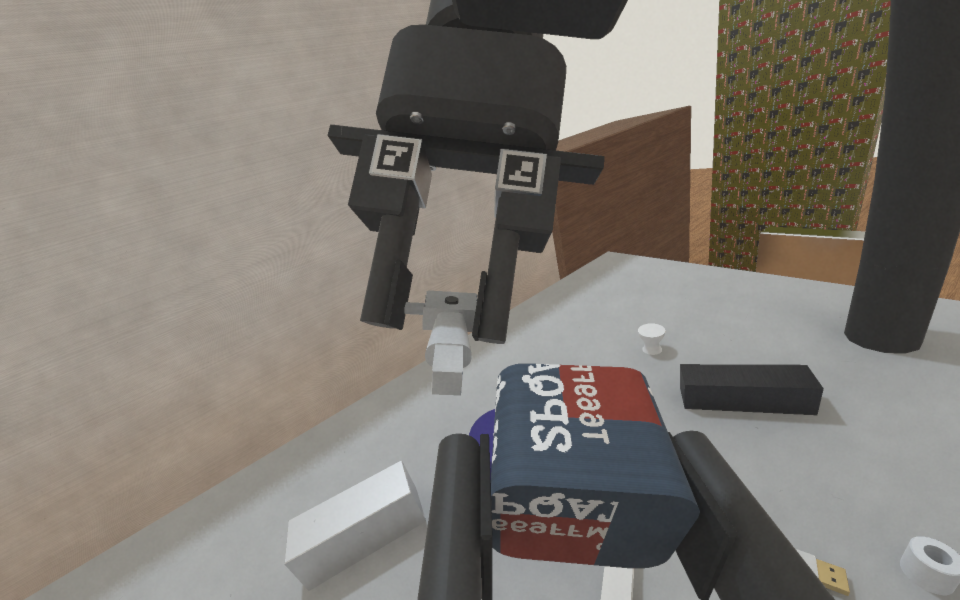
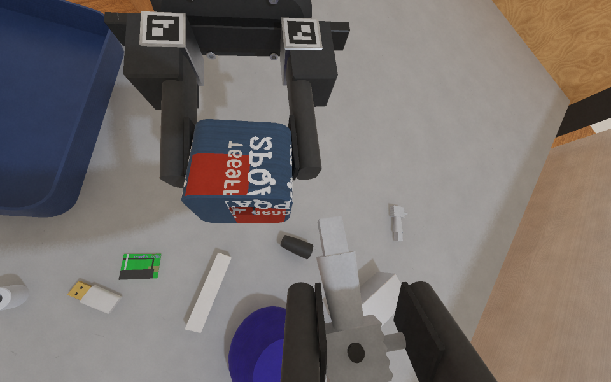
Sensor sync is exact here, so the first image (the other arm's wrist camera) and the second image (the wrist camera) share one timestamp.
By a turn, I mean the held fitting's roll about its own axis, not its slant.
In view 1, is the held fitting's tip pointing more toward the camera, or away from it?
Toward
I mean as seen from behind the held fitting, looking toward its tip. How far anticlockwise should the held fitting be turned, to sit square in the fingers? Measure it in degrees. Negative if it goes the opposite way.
1
